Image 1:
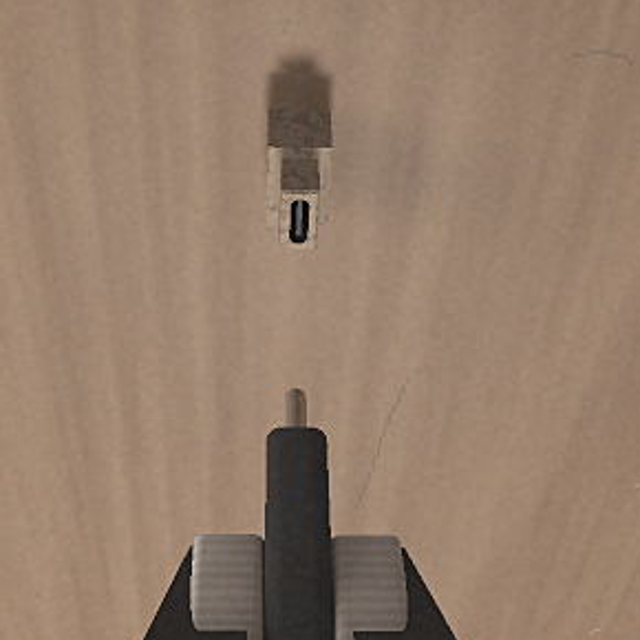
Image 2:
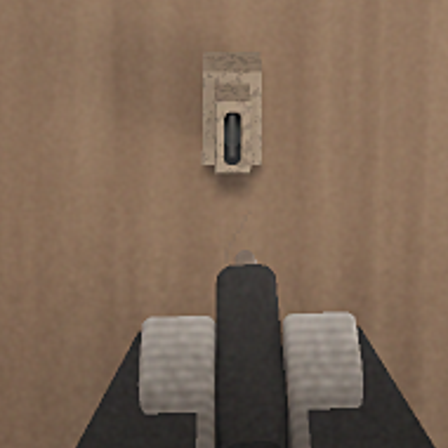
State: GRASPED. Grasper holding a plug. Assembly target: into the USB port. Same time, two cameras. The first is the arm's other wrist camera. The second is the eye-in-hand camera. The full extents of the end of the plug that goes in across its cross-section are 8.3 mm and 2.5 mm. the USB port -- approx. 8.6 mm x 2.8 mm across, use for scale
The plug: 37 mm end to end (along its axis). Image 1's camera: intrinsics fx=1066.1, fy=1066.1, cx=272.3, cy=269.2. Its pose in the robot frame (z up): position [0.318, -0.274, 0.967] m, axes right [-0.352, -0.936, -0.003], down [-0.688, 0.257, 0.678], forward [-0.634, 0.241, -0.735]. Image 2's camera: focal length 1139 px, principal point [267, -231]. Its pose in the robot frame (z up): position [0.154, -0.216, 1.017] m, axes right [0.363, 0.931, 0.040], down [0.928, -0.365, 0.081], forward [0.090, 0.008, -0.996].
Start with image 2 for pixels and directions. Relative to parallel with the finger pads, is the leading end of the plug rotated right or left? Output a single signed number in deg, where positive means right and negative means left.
0

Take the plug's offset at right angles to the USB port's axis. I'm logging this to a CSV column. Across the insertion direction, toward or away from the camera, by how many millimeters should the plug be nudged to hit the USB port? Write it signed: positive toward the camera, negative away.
2.3

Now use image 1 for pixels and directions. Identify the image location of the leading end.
[295, 409]

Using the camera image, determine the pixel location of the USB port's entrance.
[299, 222]

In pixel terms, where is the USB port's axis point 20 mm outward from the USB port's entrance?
[301, 317]

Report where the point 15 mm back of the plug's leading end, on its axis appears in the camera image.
[296, 515]

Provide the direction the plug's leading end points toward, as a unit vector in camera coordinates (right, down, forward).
[0.00, -0.69, 0.72]

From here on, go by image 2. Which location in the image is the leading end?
[245, 282]

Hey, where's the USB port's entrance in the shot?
[232, 138]

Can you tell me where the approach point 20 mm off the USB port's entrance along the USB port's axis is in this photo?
[233, 197]

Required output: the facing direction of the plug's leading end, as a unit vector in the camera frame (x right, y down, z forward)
[-0.04, -0.06, 1.00]

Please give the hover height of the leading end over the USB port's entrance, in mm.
37.9

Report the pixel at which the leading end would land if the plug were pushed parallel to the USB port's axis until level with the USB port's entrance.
[240, 152]

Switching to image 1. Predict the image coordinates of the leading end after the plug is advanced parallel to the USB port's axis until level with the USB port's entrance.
[291, 209]

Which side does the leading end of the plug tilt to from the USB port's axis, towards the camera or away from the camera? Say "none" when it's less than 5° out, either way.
none
